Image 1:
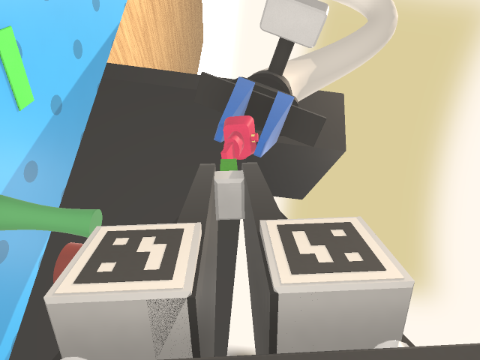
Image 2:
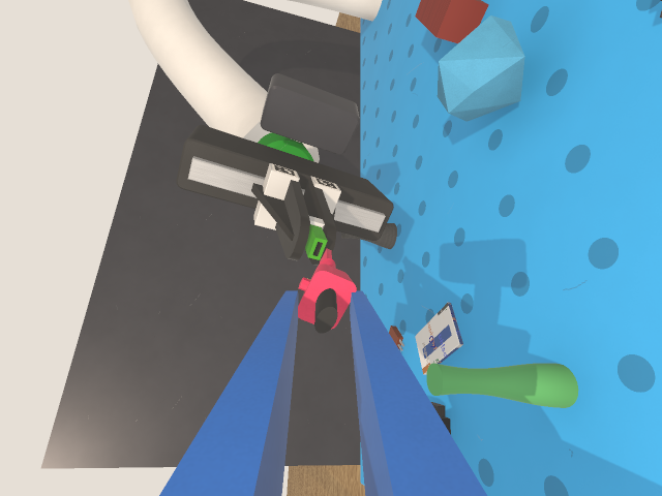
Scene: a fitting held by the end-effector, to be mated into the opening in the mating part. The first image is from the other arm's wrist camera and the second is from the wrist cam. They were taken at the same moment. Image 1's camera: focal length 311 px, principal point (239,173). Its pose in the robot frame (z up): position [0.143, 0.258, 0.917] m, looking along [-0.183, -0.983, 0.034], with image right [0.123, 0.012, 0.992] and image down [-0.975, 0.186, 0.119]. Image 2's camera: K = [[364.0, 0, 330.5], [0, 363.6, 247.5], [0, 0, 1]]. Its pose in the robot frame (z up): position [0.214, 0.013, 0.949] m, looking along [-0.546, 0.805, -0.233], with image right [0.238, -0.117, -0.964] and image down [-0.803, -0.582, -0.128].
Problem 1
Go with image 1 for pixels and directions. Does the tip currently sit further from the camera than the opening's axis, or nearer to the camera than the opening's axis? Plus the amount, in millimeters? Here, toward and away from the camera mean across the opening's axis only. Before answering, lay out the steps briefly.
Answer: Image 1: tip at (224,160), opening at (228,172)
Image 2: tip at (325,255), opening at (317,249)
Let g be the gap along the axis, d the offset away from image 1's camera, and s the offset to the right in image 1
s ≈ -1.5 mm
In image 1 it looks 4.5 mm out along the axis: 0.35 g - 0.94 d - 0.02 s = 4.5
In image 2 it looks 3.9 mm out along the axis: 0.48 g + 0.69 d - 0.54 s = 3.9
Solving: g = 8.6 mm, d = -1.5 mm
Final answer: nearer, 1.5 mm
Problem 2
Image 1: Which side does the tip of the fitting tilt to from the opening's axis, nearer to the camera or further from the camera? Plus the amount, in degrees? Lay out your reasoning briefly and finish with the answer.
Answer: Tip at (224,160)
30 mm back along its center line: (237,140)
If it were straight, that would be at (224,141)
The difference has a component of 1.0 px nearer to the camera
At about 2.03 px/mm, that's 1.0 / 2.03 = 0.5 mm
Its rear end leans asin(0.5 / 30) = 1° that way, so its tip points further from the camera
Final answer: further, 1°
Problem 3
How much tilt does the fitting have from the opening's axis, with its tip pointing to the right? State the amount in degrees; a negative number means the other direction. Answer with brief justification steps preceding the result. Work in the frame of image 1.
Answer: Tip at (224,160)
30 mm back along its center line: (237,140)
If it were straight, that would be at (224,141)
The difference has a component of 13.0 px to the right
At about 2.09 px/mm, that's 13.0 / 2.09 = 6.2 mm
Its rear end leans asin(6.2 / 30) = 12° that way, so its tip points to the left
Final answer: -12
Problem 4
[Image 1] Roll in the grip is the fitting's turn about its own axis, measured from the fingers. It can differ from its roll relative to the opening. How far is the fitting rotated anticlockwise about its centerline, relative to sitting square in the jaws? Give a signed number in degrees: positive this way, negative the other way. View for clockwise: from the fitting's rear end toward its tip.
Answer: -25
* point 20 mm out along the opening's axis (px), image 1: (228,155)
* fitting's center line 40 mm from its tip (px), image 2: (325,303)
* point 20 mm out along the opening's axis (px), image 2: (326,271)
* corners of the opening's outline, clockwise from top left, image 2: (317,241), (322,242), (317,256), (312,255)
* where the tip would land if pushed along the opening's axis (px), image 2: (321,246)
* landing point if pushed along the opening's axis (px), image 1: (224,168)
